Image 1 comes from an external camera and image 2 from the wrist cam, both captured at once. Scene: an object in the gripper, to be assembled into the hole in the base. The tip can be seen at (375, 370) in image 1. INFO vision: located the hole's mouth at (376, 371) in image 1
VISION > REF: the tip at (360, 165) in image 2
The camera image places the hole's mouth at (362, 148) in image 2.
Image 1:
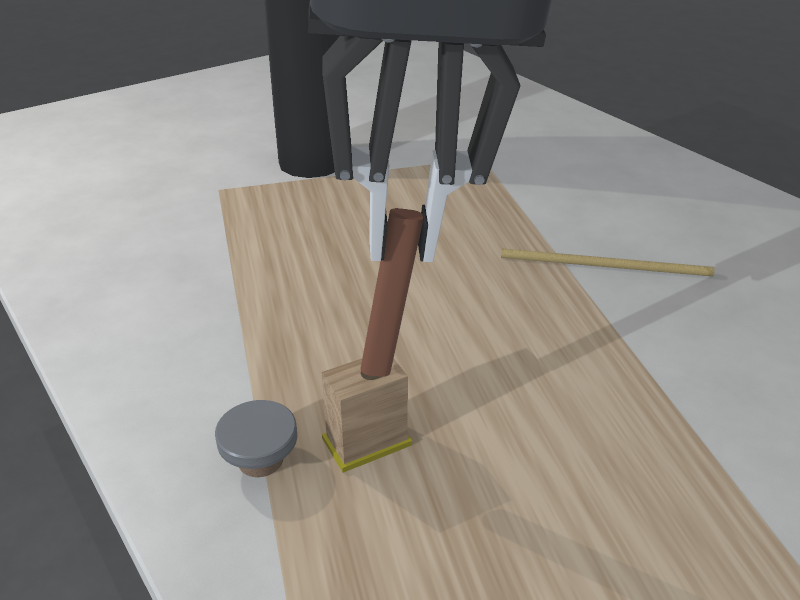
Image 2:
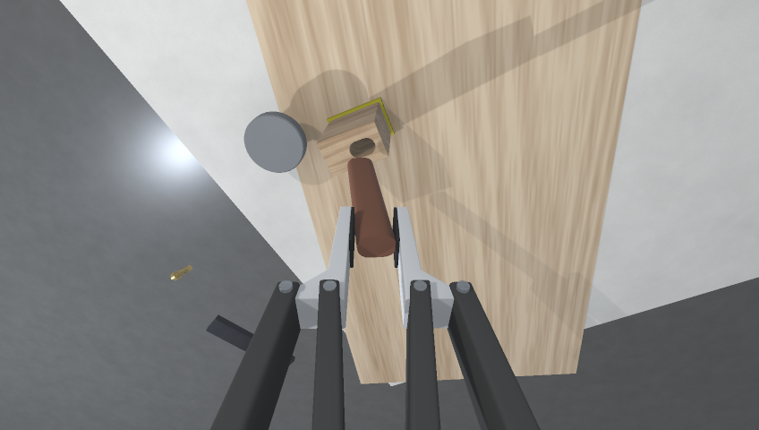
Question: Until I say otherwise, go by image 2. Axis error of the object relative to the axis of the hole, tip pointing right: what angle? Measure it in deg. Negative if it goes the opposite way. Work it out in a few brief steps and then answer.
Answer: Tip at (360, 165)
50 mm back along its center line: (366, 197)
If it were straight, that would be at (350, 201)
The difference has a component of 14.5 px right
At about 1.84 px/mm, that's 14.5 / 1.84 = 7.9 mm
Its back end leans asin(7.9 / 50) = 9° that way, so its tip points left
Answer: -9
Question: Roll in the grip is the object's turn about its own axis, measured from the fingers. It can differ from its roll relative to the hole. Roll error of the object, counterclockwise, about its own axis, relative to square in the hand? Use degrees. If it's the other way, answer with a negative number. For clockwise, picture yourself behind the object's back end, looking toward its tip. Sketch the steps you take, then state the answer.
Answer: Across its tip, its midline runs from (347, 165) to (372, 165)
Square in the fingers, that would run from (347, 165) to (372, 165)
So it's rolled about 0°
Answer: 0
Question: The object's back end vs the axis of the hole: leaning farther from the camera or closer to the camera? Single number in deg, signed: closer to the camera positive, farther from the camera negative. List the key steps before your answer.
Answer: Tip at (360, 165)
50 mm back along its center line: (366, 197)
If it were straight, that would be at (350, 201)
The difference has a component of 6.9 px closer to the camera
At about 1.6 px/mm, that's 6.9 / 1.6 = 4.3 mm
Its back end leans asin(4.3 / 50) = 5° that way, so its tip points farther from the camera
Answer: 5
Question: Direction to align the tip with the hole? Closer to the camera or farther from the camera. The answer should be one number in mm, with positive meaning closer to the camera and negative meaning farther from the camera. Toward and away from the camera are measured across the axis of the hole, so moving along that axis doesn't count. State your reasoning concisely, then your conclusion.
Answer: Image 2: tip at (360, 165), hole at (362, 148)
Image 1: tip at (375, 370), hole at (376, 371)
Let g be the gap along the axis, d the offset away from image 2's camera, and s the offset to the right in image 2
s ≈ 1.6 mm
In image 2 it looks 11.4 mm out along the axis: 0.36 g + 0.93 d - 0.01 s = 11.4
In image 1 it looks 0.8 mm out along the axis: 0.74 g - 0.65 d - 0.14 s = 0.8
Solving: g = 9.1 mm, d = 8.8 mm
Answer: 8.8
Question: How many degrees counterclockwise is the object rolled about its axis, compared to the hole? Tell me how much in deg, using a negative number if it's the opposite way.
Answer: -23
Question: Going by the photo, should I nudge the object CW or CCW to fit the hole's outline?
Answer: Nudge it 23° CCW.
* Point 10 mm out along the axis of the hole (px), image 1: (375, 358)
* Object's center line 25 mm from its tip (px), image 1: (382, 334)
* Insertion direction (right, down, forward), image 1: [-0.01, 0.80, 0.60]
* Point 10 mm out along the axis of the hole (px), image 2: (360, 153)
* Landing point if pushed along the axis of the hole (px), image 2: (361, 160)
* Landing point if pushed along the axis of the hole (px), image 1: (375, 381)
